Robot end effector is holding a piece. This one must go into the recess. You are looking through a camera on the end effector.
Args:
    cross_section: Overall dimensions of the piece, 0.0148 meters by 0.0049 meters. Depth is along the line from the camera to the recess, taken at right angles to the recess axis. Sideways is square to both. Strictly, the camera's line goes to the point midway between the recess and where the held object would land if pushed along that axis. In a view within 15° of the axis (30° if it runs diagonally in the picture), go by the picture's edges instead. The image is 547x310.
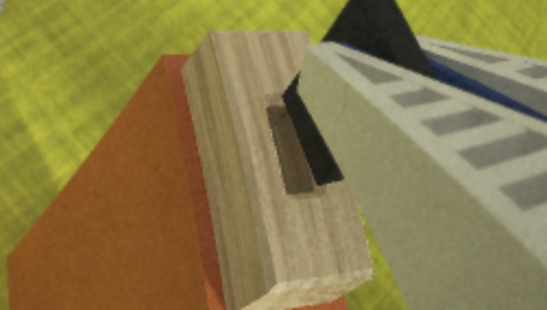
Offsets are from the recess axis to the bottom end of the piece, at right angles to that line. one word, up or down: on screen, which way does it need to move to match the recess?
up

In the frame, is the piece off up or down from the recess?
down

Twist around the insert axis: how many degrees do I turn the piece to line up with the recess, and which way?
5°, clockwise

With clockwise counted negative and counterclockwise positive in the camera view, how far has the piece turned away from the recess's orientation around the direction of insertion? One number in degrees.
+5°

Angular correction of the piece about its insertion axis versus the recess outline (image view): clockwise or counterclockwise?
clockwise

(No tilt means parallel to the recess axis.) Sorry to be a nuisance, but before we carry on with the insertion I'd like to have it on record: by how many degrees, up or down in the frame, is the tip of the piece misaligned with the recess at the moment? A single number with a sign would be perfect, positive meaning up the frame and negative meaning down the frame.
-5°

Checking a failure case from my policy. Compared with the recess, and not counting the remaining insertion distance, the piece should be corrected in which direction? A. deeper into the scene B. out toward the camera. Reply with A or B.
A
